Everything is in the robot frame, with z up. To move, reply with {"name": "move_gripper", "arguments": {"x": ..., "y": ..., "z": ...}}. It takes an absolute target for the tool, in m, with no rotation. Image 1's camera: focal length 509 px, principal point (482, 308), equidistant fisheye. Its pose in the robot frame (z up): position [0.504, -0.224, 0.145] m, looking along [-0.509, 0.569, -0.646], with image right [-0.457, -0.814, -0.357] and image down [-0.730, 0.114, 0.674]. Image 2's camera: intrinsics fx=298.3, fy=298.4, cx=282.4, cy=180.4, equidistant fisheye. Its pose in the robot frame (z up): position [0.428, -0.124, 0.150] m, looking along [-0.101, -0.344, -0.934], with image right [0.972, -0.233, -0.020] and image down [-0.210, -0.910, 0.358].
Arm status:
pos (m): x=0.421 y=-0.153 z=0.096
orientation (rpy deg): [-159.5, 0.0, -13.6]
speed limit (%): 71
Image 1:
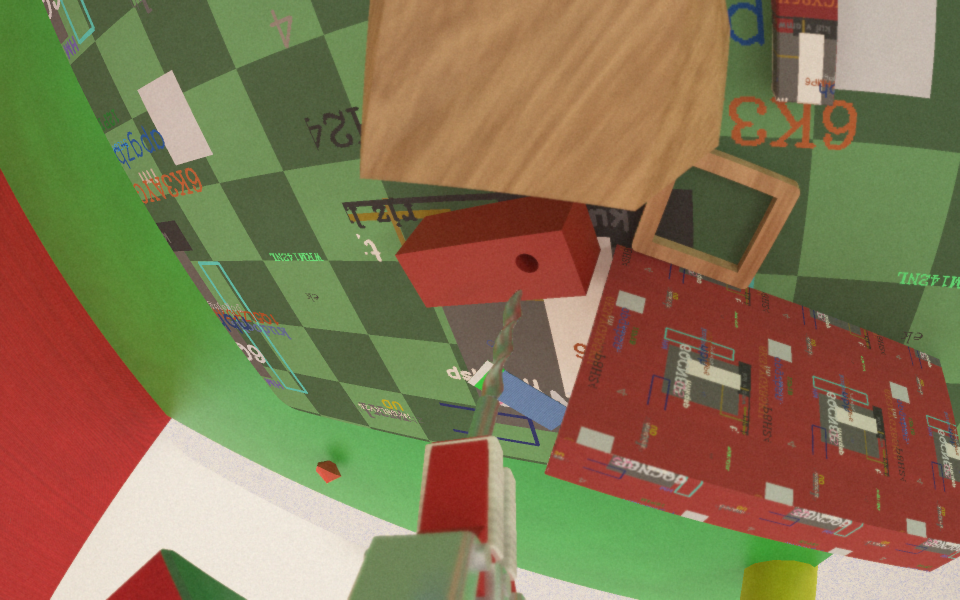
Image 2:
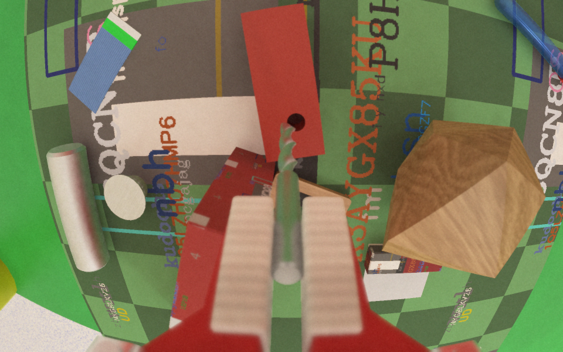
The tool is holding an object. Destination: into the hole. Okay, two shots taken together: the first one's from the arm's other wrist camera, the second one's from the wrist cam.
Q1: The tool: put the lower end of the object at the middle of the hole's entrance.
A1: {"name": "move_gripper", "arguments": {"x": 0.424, "y": -0.154, "z": 0.084}}
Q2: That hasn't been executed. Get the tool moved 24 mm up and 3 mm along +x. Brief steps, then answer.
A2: Now at x=0.421 y=-0.153 z=0.096
Move by x=0.003 y=0.000 z=0.024
x: 0.421 + 0.003 = 0.424
y: -0.153 + 0.000 = -0.153
z: 0.096 + 0.024 = 0.120
Answer: {"name": "move_gripper", "arguments": {"x": 0.424, "y": -0.153, "z": 0.120}}
